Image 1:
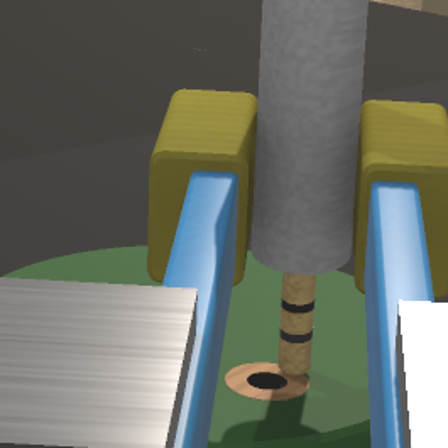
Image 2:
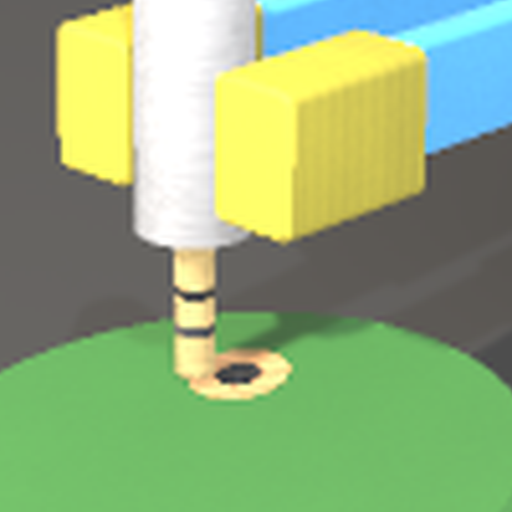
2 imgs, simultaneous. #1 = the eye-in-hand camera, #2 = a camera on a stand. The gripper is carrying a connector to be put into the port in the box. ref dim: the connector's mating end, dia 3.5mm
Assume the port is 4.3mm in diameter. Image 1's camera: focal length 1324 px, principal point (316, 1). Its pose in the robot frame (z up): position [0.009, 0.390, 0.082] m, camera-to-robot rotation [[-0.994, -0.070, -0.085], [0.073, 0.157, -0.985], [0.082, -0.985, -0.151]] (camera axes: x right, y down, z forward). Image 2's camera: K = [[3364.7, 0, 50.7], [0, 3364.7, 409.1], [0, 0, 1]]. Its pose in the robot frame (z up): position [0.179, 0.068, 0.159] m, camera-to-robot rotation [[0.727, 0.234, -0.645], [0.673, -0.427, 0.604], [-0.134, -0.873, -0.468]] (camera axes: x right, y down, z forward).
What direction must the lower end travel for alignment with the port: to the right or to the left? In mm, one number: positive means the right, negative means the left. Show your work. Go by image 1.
Lower end at (294, 369), port at (267, 381)
Gap along the axis ≈ 0.3 mm
Pushed straight in, it lands at (293, 372)
Its miss has a component of 25.7 px to the right
Scale that way ≈ 9.46 px/mm
Offset = 25.7 / 9.46 = 2.7 mm
=> -2.7

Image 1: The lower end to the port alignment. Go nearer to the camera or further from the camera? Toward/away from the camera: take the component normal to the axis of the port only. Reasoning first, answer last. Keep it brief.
Image 1: lower end at (294, 369), port at (267, 381)
Image 2: lower end at (195, 375), port at (238, 374)
Let g be the gap along the axis, d the offset away from image 1's camera, and s the offset to the right in image 1
s ≈ 2.7 mm
In image 1 it looks 1.4 mm out along the axis: 0.91 g + 0.42 d = 1.4
In image 2 it looks -3.8 mm across the axis (right is positive): -0.74 d - 0.67 s = -3.8
Solving: g = 0.3 mm, d = 2.7 mm
=> nearer

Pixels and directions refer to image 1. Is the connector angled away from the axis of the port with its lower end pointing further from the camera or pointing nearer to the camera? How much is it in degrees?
8 deg further

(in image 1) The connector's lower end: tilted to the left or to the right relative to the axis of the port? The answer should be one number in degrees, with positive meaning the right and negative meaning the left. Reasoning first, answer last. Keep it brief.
Lower end at (294, 369)
30 mm back along its center line: (309, 106)
If it were straight, that would be at (317, 95)
The difference has a component of 7.2 px to the left
At about 9.83 px/mm, that's 7.2 / 9.83 = 0.7 mm
Its rear end leans asin(0.7 / 30) = 1° that way, so its lower end points to the right
=> 1
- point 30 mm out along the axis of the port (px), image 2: (200, 60)
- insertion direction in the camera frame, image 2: [0.13, 0.87, 0.47]
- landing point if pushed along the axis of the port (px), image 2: (196, 378)
